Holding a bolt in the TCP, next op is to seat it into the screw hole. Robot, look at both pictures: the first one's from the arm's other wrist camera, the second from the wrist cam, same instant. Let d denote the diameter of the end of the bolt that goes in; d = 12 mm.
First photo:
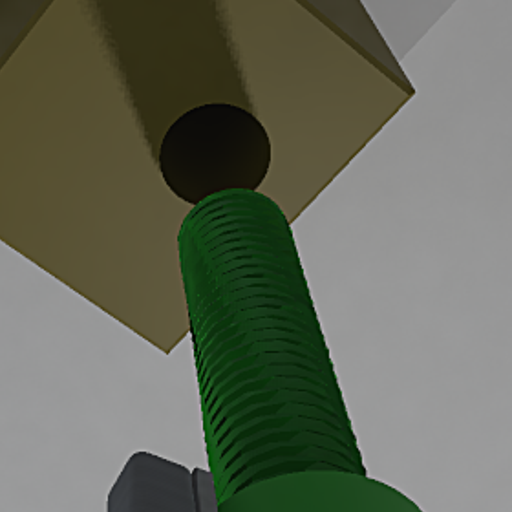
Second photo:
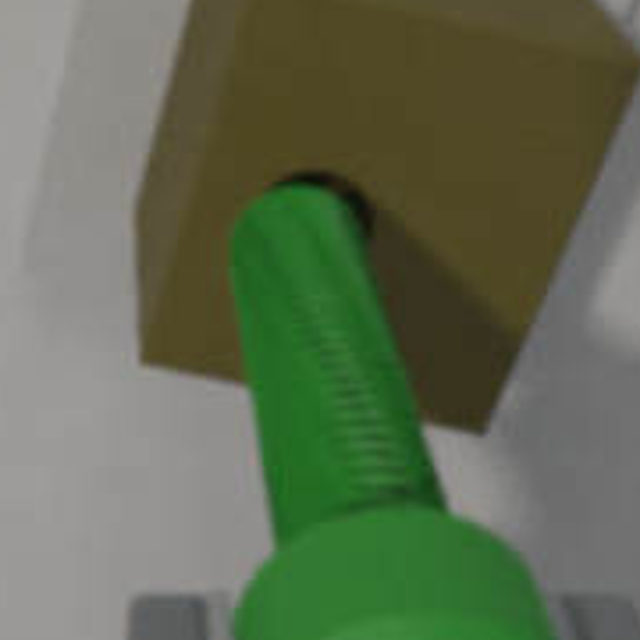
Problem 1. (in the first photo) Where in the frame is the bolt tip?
(234, 238)
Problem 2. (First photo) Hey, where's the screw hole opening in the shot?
(215, 156)
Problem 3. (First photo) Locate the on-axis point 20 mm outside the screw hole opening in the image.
(232, 237)
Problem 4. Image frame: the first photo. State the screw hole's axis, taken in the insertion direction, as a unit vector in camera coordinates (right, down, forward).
[-0.01, -0.53, 0.85]
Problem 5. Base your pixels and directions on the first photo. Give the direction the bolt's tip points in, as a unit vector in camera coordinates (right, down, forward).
[-0.01, -0.53, 0.85]
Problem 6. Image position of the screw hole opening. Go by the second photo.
(311, 229)
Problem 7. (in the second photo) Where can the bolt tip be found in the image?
(293, 245)
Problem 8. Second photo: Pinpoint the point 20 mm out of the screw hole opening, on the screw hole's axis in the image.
(337, 328)
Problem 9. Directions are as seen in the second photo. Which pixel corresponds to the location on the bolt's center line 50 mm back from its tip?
(375, 591)
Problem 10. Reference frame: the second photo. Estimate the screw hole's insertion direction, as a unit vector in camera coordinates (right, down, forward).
[-0.01, -0.53, 0.85]
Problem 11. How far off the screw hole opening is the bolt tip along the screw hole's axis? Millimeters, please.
11.0 mm
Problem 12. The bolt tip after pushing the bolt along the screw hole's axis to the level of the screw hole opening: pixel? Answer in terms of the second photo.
(282, 195)
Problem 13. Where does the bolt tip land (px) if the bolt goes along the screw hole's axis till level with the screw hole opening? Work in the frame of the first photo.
(224, 194)
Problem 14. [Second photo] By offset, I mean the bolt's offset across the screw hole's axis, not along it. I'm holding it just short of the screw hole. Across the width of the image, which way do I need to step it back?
To the right.
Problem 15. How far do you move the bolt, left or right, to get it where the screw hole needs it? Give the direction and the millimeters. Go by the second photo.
1.9 mm right
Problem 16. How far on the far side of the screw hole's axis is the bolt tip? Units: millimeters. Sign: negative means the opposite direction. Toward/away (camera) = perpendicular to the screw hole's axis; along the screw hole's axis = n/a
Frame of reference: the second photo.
-4.3
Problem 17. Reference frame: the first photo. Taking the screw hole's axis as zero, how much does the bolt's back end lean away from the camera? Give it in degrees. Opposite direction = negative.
0
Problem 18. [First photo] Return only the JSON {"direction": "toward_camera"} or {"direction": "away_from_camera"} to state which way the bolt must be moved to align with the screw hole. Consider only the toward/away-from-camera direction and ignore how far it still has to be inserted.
{"direction": "toward_camera"}
